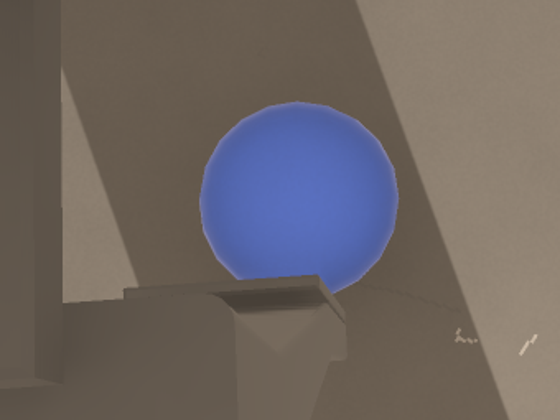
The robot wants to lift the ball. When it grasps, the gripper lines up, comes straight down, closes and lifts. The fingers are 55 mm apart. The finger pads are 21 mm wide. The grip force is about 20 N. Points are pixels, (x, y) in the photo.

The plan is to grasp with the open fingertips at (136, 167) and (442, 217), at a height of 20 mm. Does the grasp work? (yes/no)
yes
